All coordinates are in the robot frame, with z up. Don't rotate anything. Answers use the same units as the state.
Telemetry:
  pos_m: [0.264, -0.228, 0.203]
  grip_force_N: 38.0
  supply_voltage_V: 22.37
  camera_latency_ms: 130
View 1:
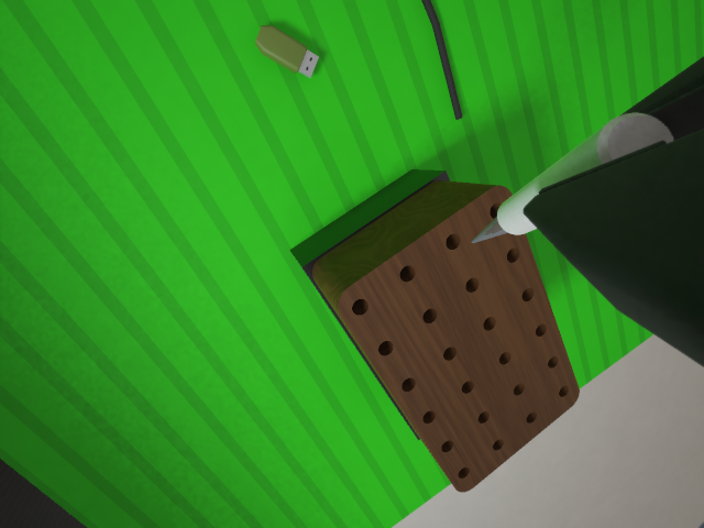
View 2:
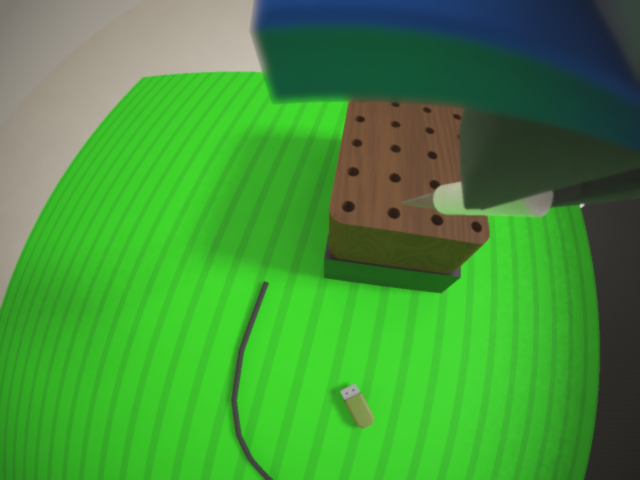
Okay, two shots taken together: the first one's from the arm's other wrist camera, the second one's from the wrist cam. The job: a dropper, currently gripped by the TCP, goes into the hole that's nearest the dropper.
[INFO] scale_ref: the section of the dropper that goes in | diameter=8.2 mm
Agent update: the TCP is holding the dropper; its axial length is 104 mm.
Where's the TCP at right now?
[0.264, -0.228, 0.203]
